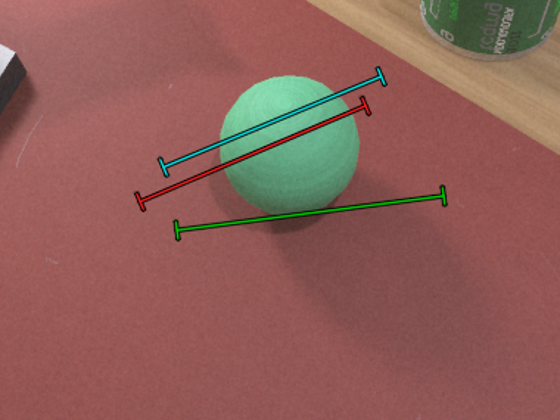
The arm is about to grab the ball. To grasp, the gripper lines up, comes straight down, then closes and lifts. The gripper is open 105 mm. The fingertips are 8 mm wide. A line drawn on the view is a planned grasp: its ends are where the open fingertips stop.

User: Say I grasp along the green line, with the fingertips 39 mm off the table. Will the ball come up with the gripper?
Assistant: No.
